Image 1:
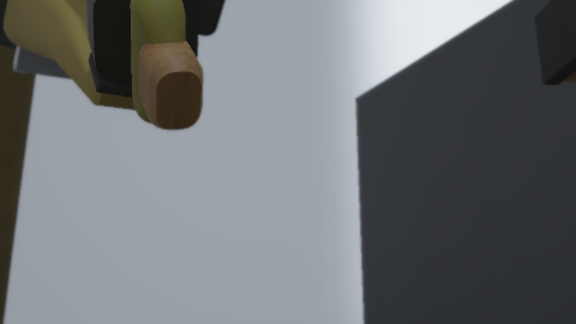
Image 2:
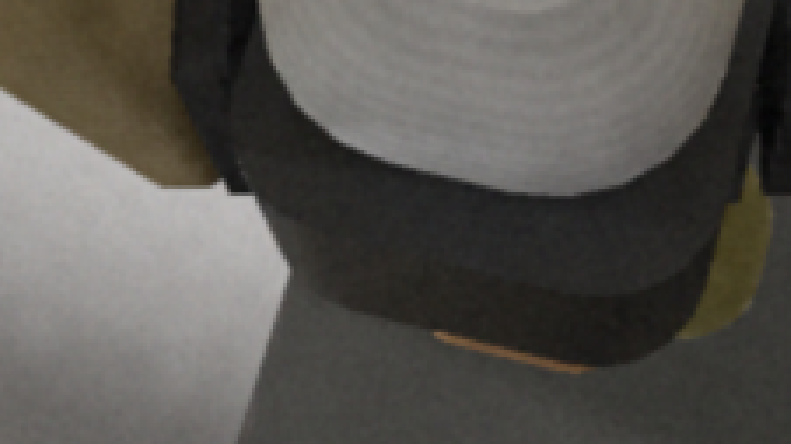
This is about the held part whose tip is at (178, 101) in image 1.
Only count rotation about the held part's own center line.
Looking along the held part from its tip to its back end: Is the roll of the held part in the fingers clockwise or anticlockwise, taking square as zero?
anticlockwise
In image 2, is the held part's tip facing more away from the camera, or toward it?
away
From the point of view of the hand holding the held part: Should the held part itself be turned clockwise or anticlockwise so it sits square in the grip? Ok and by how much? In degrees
14° anticlockwise
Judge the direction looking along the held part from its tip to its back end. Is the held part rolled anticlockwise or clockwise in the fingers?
anticlockwise
